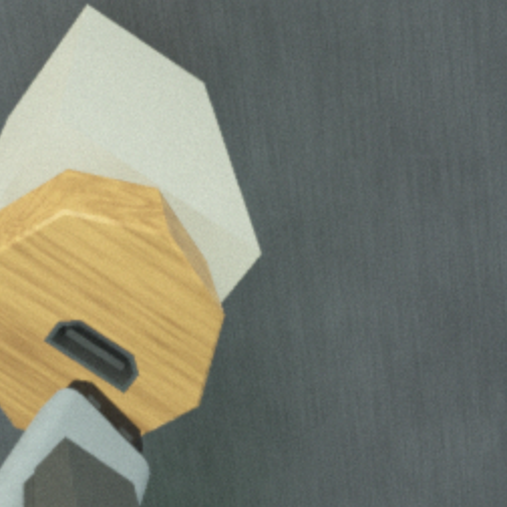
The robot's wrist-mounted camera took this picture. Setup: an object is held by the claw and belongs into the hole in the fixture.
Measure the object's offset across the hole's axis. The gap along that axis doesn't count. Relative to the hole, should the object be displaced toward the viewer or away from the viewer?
Toward the viewer

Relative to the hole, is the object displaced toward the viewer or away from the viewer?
Away from the viewer

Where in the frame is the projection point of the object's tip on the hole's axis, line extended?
(95, 395)

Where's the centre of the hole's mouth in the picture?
(95, 352)

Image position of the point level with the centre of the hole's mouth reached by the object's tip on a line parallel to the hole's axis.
(105, 369)

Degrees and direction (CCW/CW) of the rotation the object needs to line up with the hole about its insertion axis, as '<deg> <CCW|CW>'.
5 CCW

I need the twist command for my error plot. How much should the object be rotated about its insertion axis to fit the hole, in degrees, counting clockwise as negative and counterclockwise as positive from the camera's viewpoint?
5°

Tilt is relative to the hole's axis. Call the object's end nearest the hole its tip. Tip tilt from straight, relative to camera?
9° away from the camera.

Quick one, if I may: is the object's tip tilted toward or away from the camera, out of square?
Away

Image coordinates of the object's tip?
(106, 414)

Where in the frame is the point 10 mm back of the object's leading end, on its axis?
(90, 447)
